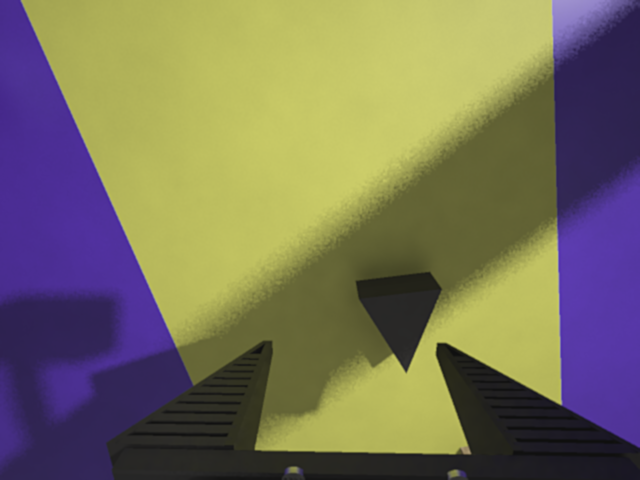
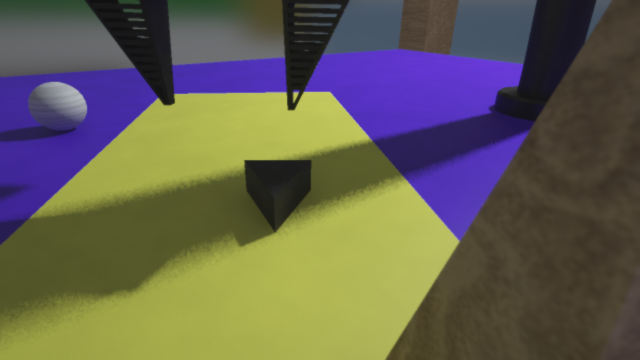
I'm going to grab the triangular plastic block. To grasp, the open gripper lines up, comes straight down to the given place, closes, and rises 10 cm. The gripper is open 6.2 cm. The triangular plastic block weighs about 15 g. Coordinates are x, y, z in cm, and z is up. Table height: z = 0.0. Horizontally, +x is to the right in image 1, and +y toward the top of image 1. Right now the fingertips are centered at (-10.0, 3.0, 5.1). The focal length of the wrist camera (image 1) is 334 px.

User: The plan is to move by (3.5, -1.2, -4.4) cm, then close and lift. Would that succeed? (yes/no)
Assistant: yes

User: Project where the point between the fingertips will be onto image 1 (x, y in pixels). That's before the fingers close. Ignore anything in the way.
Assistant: (415, 314)

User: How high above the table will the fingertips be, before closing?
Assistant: 0.7 cm
